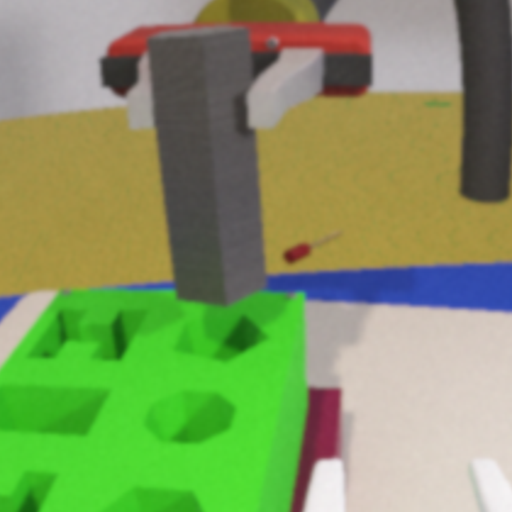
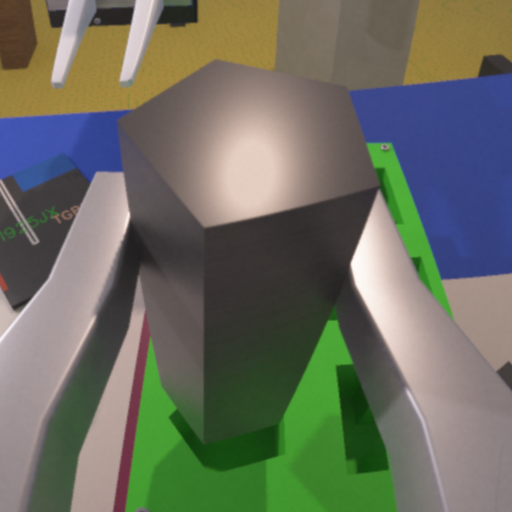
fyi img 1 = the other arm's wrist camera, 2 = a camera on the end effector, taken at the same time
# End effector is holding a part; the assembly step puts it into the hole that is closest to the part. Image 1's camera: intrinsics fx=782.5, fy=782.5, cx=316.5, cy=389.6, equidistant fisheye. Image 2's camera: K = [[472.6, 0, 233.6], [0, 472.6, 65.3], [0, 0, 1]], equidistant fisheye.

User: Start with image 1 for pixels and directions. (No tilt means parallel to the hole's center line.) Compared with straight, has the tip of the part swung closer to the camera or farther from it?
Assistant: closer
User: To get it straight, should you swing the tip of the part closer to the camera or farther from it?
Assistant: farther
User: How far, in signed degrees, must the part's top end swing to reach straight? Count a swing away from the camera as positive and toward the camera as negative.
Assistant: -2°
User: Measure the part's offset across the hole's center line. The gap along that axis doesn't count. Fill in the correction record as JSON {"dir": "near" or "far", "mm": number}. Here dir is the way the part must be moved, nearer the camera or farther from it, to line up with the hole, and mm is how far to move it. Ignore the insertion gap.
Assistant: {"dir": "far", "mm": 3}
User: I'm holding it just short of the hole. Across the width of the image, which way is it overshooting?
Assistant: To the right.
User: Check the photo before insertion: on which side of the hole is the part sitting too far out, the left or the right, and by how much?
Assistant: The right, 2 mm
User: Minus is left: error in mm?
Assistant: 2 mm
